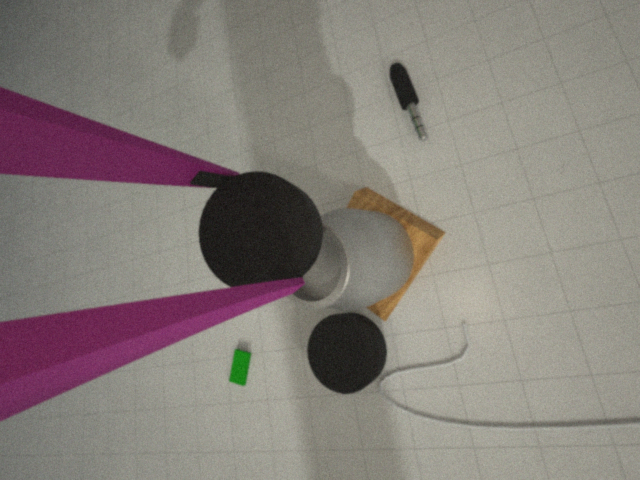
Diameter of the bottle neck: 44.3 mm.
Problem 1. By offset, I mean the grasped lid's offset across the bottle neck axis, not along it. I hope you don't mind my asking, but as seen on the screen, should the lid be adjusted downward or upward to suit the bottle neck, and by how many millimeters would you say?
Downward, 16.4 mm

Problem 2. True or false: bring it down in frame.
True

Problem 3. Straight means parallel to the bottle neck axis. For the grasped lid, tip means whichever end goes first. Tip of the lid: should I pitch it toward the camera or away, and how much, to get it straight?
Toward, 18°

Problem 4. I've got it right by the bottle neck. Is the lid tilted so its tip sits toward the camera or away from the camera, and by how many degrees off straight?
Tip away from the camera, 18°

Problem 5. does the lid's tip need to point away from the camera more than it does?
no

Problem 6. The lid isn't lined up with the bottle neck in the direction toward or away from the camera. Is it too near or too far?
Too far
